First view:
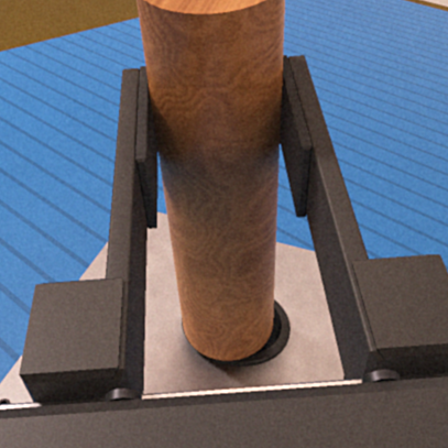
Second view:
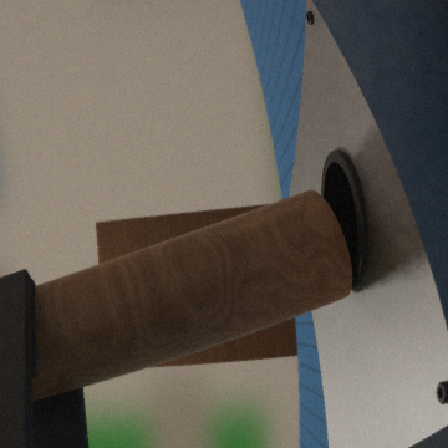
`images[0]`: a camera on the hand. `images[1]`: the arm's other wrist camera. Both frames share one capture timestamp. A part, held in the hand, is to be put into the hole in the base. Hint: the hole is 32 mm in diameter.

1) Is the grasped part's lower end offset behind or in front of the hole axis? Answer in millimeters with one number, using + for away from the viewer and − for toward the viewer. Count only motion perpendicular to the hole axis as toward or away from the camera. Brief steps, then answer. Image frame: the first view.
The first view: leading end at (227, 319), hole at (236, 319)
The second view: leading end at (326, 244), hole at (339, 220)
Let g be the gap along the axis, d the offset away from the first view's camera, and s the offset to the right in the first view
s ≈ -2.9 mm
In the first view it looks -0.4 mm out along the axis: 0.72 g + 0.7 d + 0.01 s = -0.4
In the second view it looks 4.1 mm out along the axis: 0.96 g + 0.2 d - 0.21 s = 4.1
Solving: g = 4.8 mm, d = -5.4 mm
Final answer: -5.4
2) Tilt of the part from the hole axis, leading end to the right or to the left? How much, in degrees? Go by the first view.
6° right
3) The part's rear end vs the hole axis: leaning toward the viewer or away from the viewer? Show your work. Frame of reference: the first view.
Leading end at (227, 319)
50 mm back along its center line: (222, 220)
If it were straight, that would be at (244, 197)
The difference has a component of 21.5 px toward the viewer
At about 1.94 px/mm, that's 21.5 / 1.94 = 11.1 mm
Its rear end leans asin(11.1 / 50) = 13° that way, so its leading end points away from the viewer
Final answer: Toward
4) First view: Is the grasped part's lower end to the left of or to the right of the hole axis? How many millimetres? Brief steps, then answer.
Leading end at (227, 319), hole at (236, 319)
Gap along the axis ≈ 4.7 mm
Pushed straight in, it lands at (226, 329)
Its miss has a component of 8.5 px to the left
Scale that way ≈ 2.89 px/mm
Offset = 8.5 / 2.89 = 2.9 mm
Final answer: 2.9 mm left
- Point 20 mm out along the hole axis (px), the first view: (242, 276)
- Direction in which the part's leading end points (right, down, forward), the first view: [0.06, 0.73, 0.68]
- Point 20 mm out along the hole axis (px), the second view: (270, 227)
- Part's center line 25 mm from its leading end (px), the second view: (244, 274)
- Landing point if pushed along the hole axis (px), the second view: (342, 242)
